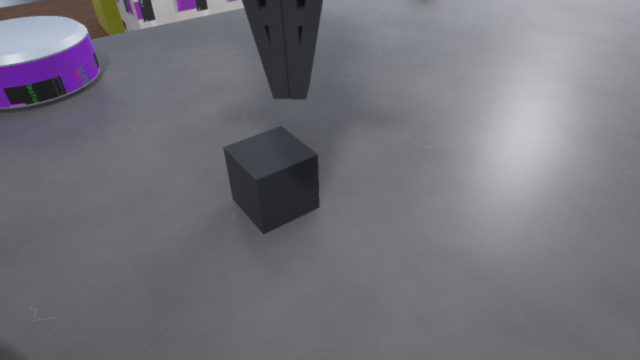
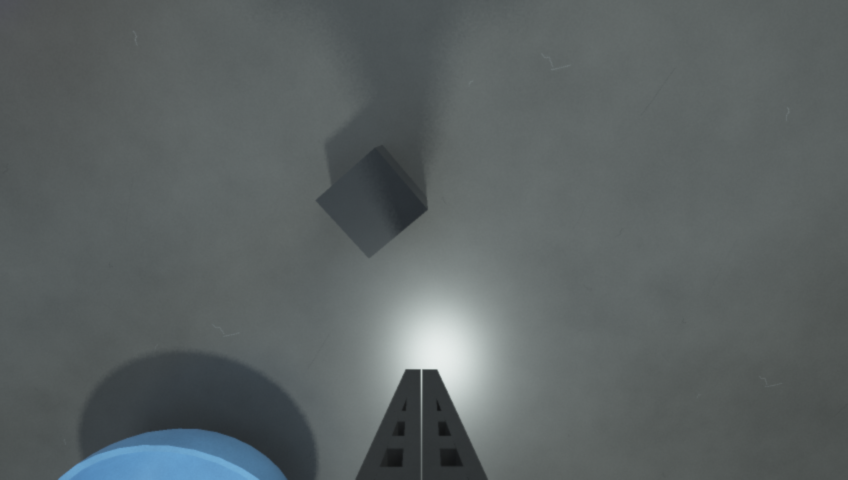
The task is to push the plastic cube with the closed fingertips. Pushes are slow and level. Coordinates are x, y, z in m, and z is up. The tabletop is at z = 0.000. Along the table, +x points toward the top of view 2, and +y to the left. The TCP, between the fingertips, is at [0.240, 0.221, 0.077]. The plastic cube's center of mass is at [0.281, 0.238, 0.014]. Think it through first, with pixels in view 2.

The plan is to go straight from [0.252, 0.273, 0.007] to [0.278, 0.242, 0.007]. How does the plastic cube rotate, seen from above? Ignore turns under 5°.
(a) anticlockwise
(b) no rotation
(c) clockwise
Center of mass: [376, 198]
Path: [298, 264] to [368, 204]
The line of the push goes through the center of mass.
That leaves almost no lever to turn it.
Answer: b
